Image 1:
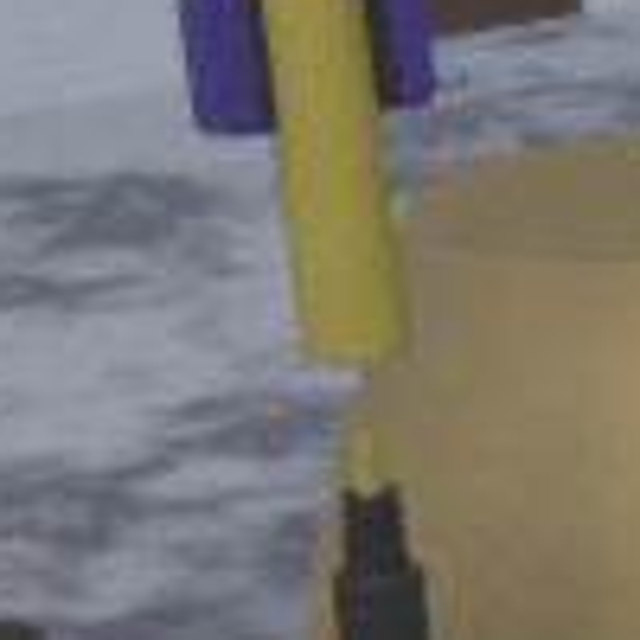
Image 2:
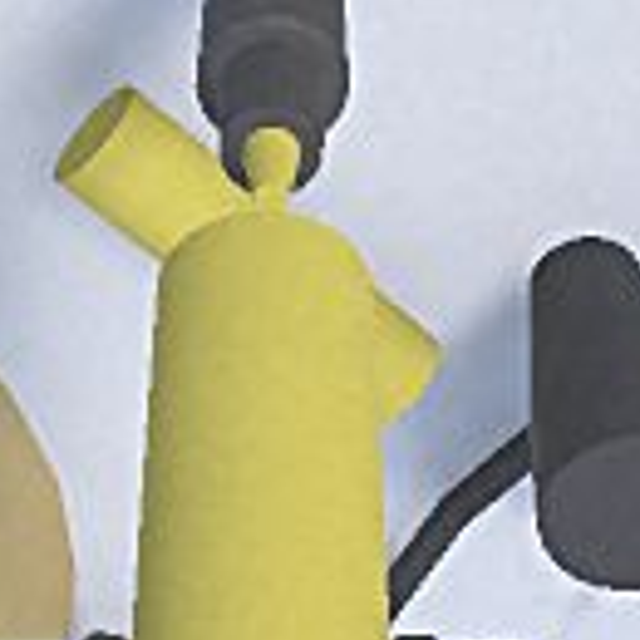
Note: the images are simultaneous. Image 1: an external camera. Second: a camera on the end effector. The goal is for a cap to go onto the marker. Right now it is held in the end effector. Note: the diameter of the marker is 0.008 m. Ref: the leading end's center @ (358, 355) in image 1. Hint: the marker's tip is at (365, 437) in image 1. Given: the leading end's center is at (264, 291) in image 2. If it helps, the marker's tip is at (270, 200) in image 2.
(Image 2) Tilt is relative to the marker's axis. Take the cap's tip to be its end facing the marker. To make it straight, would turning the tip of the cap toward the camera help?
No
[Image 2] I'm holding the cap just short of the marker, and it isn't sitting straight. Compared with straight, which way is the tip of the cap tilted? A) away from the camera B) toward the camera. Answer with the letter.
B
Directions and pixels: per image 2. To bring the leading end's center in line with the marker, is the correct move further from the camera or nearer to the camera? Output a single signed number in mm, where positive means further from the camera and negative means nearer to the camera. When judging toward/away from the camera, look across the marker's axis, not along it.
-0.6
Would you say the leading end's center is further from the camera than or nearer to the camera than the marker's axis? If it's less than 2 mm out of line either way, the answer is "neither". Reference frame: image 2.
neither
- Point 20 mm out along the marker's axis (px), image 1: (350, 277)
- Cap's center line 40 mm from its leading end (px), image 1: (310, 27)
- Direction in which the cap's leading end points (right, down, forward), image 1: [0.14, 0.98, 0.12]
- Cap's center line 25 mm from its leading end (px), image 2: (261, 610)
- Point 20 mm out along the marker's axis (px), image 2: (267, 378)
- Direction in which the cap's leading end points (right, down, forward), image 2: [0.00, -0.81, 0.59]
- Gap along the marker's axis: 10.1 mm
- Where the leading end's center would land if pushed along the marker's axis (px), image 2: (266, 208)
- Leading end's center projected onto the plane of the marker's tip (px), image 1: (365, 436)
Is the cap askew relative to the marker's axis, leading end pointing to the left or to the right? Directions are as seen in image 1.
Right
